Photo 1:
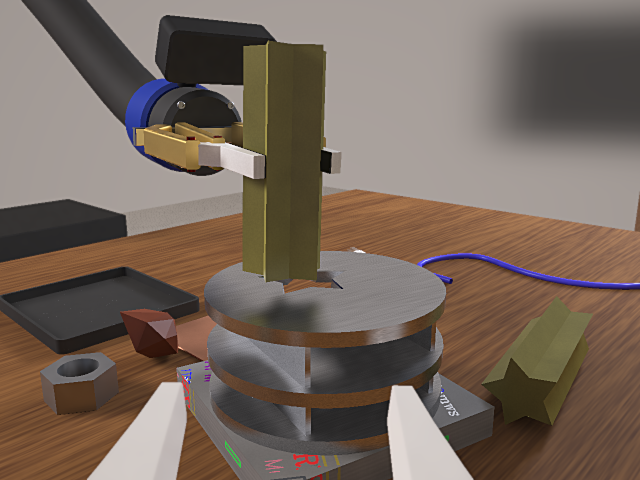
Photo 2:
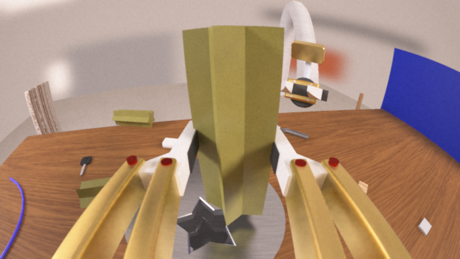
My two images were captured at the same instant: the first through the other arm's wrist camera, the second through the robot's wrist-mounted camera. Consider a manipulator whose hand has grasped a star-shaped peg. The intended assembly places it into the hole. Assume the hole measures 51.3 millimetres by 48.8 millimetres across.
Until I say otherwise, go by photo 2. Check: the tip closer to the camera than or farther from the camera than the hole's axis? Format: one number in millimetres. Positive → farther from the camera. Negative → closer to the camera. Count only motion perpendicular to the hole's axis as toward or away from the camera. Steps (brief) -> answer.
Photo 2: tip at (236, 201), hole at (205, 224)
Photo 1: tip at (284, 272), hole at (305, 278)
Let g be the gap along the axis, d the offset away from photo 2's camera, and s the offset to the right in photo 2
s ≈ 22.7 mm
In photo 2 it looks 14.6 mm out along the axis: 0.51 g + 0.85 d - 0.14 s = 14.6
In photo 1 it looks 3.0 mm out along the axis: 0.95 g - 0.27 d - 0.17 s = 3.0
Solving: g = 11.2 mm, d = 14.2 mm
Answer: 14.2
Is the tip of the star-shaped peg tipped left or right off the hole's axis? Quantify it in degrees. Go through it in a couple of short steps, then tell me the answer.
Tip at (236, 201)
50 mm back along its center line: (235, 150)
If it were straight, that would be at (241, 148)
The difference has a component of 5.9 px left
At about 1.73 px/mm, that's 5.9 / 1.73 = 3.4 mm
Its back end leans asin(3.4 / 50) = 4° that way, so its tip points right
Answer: right, 4°
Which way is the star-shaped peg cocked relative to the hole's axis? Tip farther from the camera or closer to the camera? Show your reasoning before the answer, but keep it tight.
Tip at (236, 201)
50 mm back along its center line: (235, 150)
If it were straight, that would be at (241, 148)
The difference has a component of 2.1 px closer to the camera
At about 1.02 px/mm, that's 2.1 / 1.02 = 2.1 mm
Its back end leans asin(2.1 / 50) = 2° that way, so its tip points farther from the camera
Answer: farther
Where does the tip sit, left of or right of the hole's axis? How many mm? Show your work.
Tip at (236, 201), hole at (205, 224)
Gap along the axis ≈ 11.3 mm
Pushed straight in, it lands at (235, 209)
Its miss has a component of 29.3 px right
Scale that way ≈ 1.3 px/mm
Offset = 29.3 / 1.3 = 22.5 mm
Answer: right, 22.5 mm
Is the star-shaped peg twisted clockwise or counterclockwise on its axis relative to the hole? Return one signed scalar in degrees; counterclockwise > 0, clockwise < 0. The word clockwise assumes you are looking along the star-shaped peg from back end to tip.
2
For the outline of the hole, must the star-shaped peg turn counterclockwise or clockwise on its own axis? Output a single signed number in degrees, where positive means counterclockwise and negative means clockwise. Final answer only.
-2
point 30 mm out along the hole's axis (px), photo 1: (305, 227)
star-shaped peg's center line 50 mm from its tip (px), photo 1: (285, 178)
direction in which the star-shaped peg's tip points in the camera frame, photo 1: [-0.03, 0.98, 0.19]
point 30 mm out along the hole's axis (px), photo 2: (203, 200)
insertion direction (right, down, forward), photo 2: [-0.04, 0.88, 0.48]
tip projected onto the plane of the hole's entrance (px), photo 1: (284, 292)
